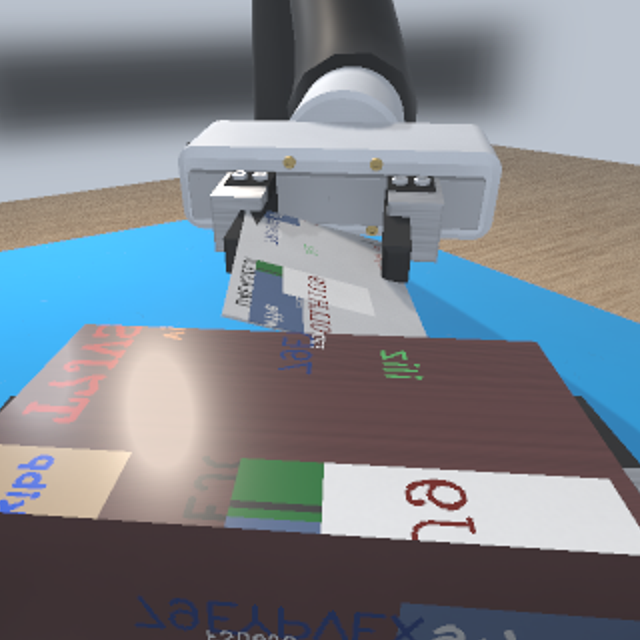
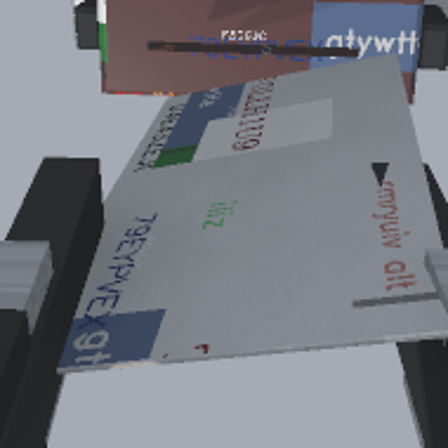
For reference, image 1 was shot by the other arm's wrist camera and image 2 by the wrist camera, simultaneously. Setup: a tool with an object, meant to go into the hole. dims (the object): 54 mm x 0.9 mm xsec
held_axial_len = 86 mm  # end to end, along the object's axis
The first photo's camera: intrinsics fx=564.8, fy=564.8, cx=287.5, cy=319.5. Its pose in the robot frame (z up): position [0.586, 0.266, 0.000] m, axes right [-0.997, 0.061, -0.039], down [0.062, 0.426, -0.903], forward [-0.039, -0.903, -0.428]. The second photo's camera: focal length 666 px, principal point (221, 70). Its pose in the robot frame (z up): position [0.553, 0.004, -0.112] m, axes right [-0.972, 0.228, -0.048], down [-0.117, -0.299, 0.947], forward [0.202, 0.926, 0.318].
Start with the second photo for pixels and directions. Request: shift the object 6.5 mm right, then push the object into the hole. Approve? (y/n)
No. That move goes the wrong way. Swing the object's tail end 5° right and 3° towards the camera, pivoting on its tip. Turn it 16° clockwise, as seen from its tail end. Move the object 6.5 mm left. Then push it straight in.

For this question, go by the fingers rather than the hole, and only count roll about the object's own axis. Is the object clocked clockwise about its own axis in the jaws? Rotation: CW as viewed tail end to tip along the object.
No

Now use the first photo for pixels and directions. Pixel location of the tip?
(333, 342)

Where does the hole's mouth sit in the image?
(299, 393)

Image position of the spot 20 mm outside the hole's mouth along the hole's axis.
(305, 347)

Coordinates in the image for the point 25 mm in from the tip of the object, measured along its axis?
(327, 296)

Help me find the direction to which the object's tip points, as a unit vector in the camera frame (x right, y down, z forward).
[-0.01, 0.47, -0.88]

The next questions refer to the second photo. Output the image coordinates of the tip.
(277, 77)

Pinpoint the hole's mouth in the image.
(252, 49)

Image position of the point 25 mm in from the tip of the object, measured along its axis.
(266, 123)

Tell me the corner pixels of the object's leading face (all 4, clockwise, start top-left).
(172, 96), (389, 53), (390, 57), (174, 99)

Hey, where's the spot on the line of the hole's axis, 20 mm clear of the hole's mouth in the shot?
(249, 72)

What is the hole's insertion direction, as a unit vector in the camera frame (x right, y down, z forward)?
[0.08, -0.30, 0.95]

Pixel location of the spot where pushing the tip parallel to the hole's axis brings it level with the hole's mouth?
(277, 50)

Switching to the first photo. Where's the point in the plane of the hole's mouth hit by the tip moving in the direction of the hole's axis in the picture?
(331, 394)
